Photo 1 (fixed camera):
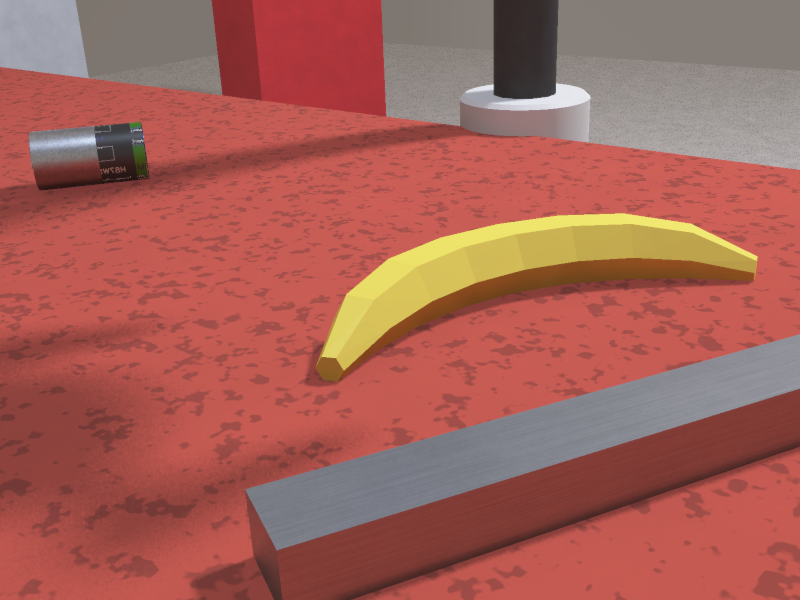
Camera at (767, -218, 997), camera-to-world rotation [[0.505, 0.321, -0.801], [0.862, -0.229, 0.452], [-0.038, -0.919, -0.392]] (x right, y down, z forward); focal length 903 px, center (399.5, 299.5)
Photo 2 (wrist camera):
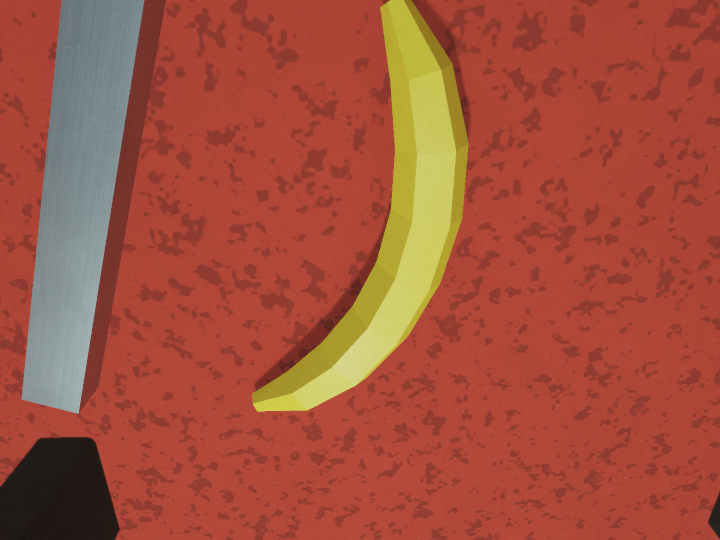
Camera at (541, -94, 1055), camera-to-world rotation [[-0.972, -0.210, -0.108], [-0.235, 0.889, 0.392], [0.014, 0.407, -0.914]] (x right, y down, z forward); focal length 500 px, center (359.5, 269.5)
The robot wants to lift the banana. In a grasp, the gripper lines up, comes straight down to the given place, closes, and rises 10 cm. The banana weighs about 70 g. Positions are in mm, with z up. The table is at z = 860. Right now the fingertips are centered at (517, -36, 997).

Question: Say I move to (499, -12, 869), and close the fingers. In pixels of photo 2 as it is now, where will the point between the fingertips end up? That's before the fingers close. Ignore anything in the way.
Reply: (406, 284)

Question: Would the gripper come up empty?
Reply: No.
